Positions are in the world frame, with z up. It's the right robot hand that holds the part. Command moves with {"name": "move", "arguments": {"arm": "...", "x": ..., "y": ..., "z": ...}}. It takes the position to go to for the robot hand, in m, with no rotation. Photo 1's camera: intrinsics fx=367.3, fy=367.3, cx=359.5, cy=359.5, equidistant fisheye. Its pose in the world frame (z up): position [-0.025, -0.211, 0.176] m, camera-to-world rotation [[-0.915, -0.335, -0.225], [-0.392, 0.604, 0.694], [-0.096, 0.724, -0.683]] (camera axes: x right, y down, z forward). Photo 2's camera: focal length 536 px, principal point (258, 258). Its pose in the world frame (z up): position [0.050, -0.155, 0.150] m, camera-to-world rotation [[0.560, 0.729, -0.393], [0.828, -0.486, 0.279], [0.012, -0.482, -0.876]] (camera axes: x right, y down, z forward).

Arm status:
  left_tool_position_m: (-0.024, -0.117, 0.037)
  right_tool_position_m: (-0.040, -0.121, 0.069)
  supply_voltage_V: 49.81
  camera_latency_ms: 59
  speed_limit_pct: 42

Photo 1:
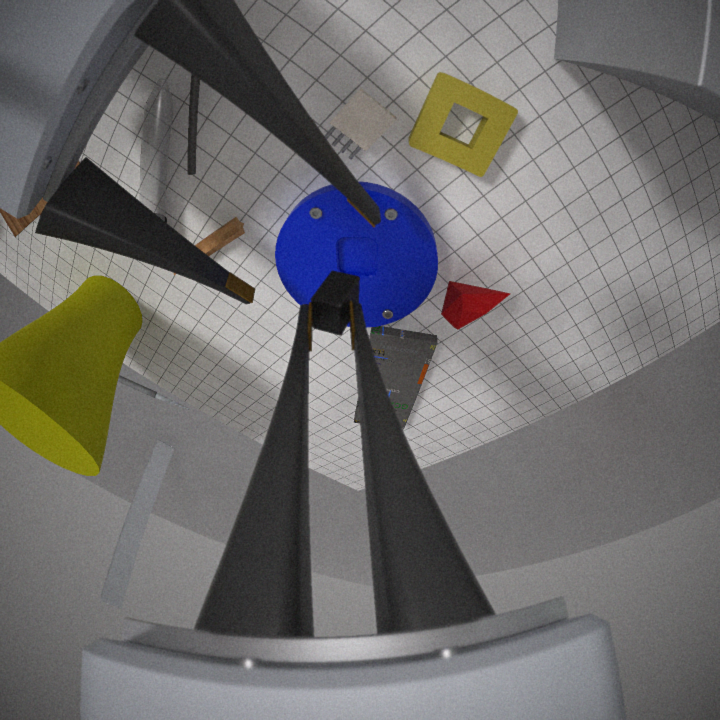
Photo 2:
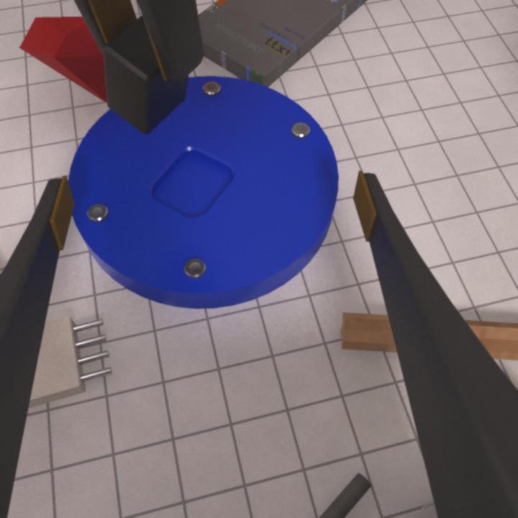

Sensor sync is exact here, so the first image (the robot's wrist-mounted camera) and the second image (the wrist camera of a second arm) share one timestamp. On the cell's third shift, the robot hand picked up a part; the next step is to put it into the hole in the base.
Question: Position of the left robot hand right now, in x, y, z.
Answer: (-0.024, -0.117, 0.037)
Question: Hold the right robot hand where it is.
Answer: {"name": "move", "arguments": {"arm": "right", "x": -0.040, "y": -0.121, "z": 0.069}}
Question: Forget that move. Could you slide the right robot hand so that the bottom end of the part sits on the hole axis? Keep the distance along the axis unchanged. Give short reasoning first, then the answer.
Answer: Now at (-0.040, -0.121, 0.069)
Move by (-0.005, 0.010, 0.000)
x: -0.040 - 0.005 = -0.045
y: -0.121 + 0.010 = -0.111
z: 0.069 + 0.000 = 0.069
Answer: {"name": "move", "arguments": {"arm": "right", "x": -0.045, "y": -0.111, "z": 0.069}}
